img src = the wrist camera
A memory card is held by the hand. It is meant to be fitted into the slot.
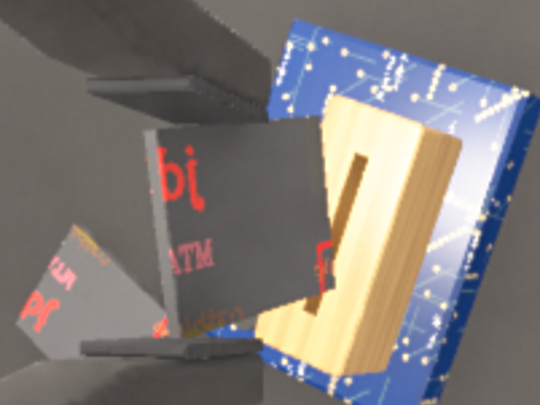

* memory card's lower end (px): (323, 203)
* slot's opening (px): (334, 235)
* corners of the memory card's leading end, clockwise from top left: (308, 115), (321, 114), (337, 288), (324, 288)
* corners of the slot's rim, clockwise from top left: (354, 152), (368, 157), (315, 316), (302, 310)
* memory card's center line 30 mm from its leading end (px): (174, 234)
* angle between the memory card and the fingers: 20.1°
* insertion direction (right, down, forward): [0.43, 0.02, 0.90]
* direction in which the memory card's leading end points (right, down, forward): [0.48, -0.19, 0.86]
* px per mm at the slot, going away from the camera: 6.0
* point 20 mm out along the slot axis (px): (254, 225)
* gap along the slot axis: 7 mm
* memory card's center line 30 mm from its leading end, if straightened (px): (184, 178)
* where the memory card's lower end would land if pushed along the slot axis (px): (347, 207)
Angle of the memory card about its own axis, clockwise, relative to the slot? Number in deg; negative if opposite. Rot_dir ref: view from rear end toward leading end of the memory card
-19.5
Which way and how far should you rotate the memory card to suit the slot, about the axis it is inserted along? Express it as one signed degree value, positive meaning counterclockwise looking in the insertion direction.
-19.5°
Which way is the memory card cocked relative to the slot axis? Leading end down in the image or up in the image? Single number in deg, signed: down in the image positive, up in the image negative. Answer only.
-12.4
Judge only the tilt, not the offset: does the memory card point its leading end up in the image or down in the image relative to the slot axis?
up
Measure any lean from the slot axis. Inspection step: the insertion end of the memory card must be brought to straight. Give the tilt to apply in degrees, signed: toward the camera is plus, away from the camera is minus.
-1.9°
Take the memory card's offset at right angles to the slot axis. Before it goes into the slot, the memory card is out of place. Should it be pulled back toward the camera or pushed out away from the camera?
Pushed out
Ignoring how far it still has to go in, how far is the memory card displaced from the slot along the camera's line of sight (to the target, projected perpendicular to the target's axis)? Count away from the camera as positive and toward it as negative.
-1 mm
